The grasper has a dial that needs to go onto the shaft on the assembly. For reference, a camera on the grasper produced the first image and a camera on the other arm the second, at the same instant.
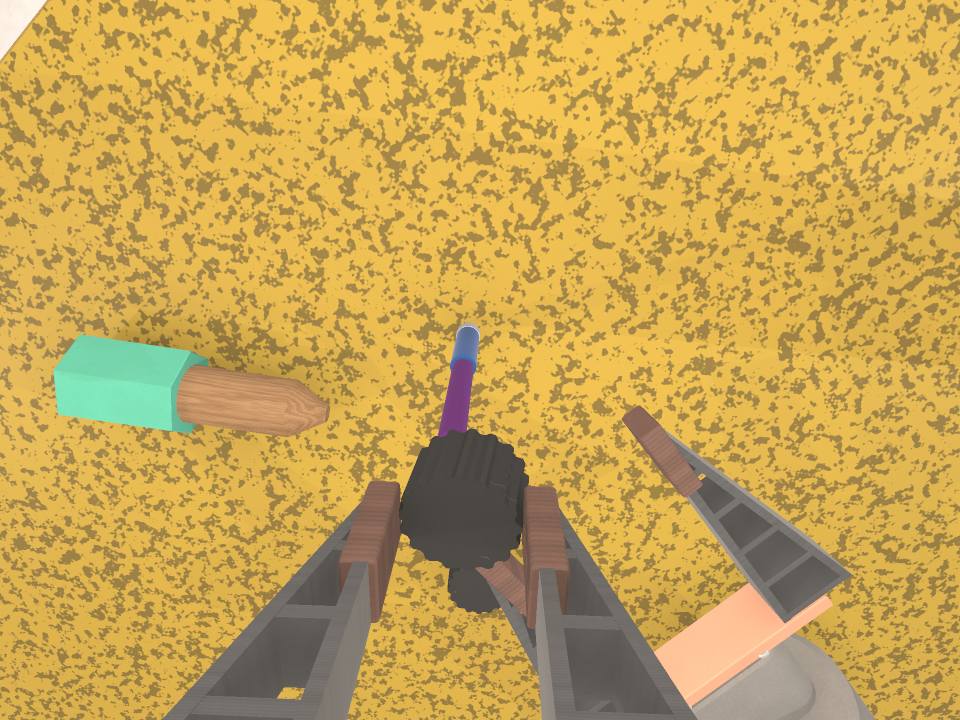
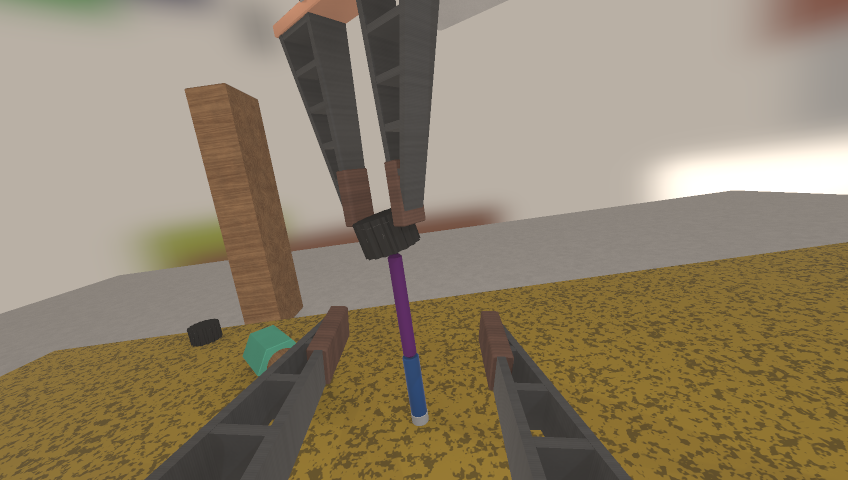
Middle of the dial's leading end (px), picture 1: [471, 475]
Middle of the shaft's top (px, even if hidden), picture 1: [450, 446]
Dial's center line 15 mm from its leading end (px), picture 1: [460, 517]
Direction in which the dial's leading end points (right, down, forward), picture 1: [0.16, -0.48, 0.86]
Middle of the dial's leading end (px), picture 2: [393, 247]
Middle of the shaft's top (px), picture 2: [394, 254]
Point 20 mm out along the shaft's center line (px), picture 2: [388, 216]
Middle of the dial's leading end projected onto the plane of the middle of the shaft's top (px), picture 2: [394, 257]
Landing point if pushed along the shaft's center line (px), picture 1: [472, 465]

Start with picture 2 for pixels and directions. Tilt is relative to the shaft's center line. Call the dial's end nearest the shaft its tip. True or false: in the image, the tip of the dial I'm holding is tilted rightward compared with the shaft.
True

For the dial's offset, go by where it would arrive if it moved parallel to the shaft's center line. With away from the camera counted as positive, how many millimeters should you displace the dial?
7.9 mm

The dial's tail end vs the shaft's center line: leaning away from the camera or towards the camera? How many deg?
Towards, 1°
